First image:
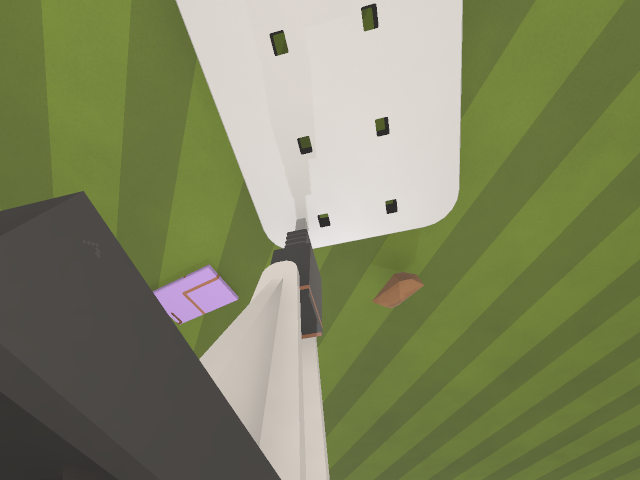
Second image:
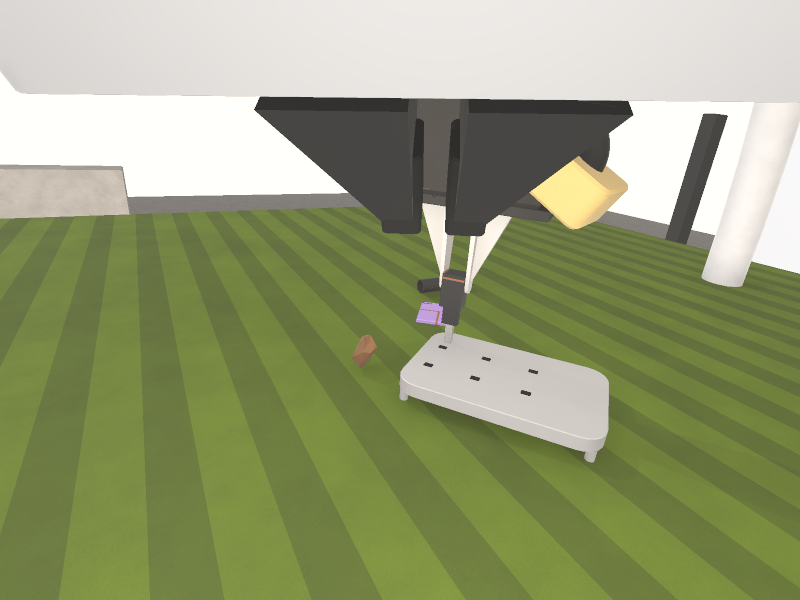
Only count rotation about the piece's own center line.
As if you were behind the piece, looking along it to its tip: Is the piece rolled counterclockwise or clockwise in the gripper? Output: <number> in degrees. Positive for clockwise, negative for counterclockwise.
0
